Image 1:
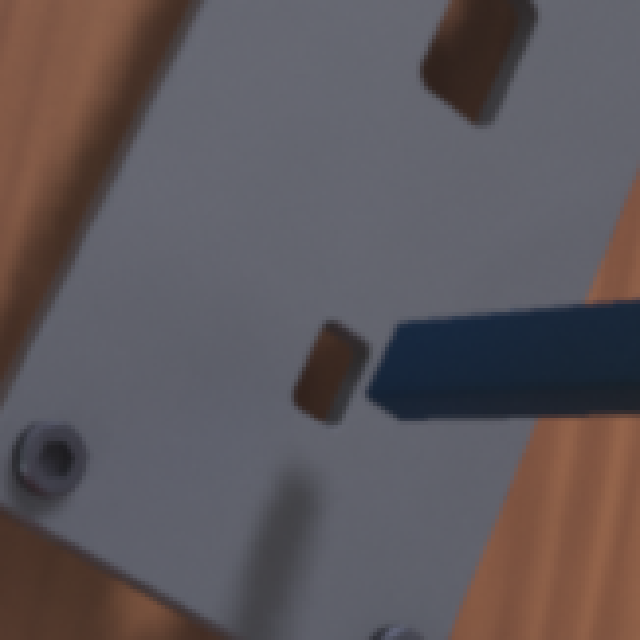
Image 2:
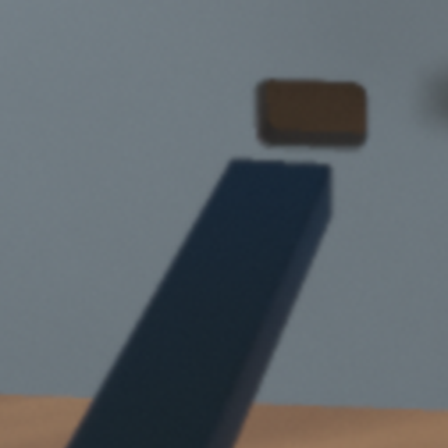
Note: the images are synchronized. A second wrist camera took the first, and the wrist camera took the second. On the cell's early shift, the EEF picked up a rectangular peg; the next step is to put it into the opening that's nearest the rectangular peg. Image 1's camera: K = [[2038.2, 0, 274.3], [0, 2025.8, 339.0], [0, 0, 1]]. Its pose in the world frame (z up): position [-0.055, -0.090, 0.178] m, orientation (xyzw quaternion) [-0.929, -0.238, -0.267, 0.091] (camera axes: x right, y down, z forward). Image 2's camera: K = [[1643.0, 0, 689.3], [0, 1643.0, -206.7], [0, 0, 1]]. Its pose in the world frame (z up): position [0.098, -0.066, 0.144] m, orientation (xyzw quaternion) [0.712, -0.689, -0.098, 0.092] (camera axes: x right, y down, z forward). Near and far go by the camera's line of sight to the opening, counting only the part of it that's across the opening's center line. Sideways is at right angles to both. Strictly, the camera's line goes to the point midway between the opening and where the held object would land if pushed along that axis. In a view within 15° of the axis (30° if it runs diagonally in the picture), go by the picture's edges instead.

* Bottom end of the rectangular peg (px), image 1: (401, 371)
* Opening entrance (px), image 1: (332, 374)
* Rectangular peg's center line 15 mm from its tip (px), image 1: (508, 364)
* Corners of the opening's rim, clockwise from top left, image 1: (328, 317), (374, 348), (337, 432), (289, 402)
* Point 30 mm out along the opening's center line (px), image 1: (543, 364)
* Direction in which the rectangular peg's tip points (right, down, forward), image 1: [-0.53, 0.05, 0.85]
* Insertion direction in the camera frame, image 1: [-0.54, 0.04, 0.84]
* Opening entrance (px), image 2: (312, 115)
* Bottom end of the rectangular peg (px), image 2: (280, 189)
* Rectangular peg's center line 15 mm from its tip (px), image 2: (223, 304)
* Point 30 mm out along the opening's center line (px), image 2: (203, 326)
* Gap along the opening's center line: 11 mm
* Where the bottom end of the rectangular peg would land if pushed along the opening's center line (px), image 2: (315, 120)
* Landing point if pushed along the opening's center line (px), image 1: (328, 374)
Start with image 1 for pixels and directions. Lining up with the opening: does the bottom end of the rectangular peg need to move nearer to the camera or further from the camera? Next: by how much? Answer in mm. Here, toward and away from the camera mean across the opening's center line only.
1 mm further
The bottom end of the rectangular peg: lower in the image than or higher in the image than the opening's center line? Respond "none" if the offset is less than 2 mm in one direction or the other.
none
